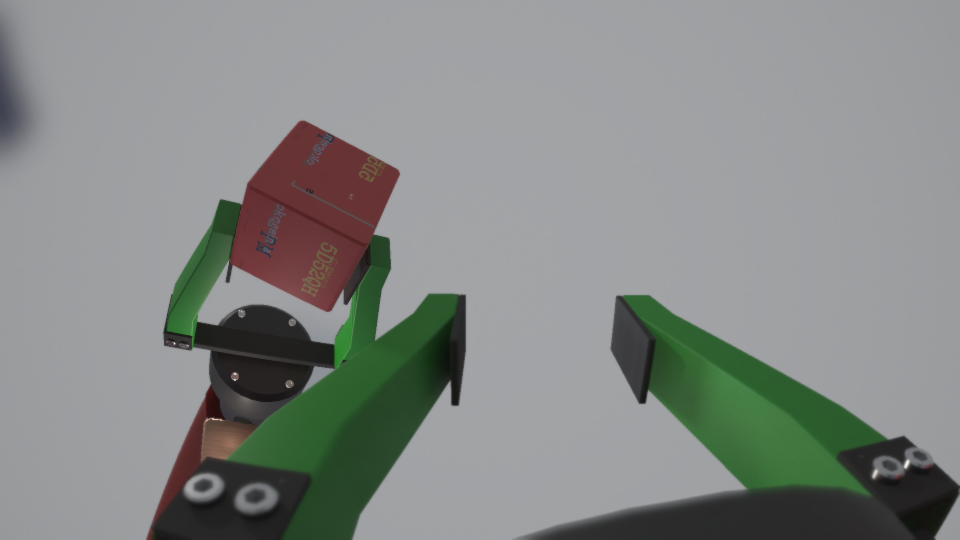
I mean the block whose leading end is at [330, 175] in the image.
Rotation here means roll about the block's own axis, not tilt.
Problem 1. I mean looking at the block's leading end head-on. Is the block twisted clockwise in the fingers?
Yes

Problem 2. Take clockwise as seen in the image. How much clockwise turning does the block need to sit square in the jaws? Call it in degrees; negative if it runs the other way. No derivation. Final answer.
-19

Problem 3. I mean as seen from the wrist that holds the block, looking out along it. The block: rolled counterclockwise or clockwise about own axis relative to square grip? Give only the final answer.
Counterclockwise

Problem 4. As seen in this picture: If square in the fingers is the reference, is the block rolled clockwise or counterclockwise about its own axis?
Clockwise

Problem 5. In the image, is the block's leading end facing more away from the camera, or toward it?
Toward
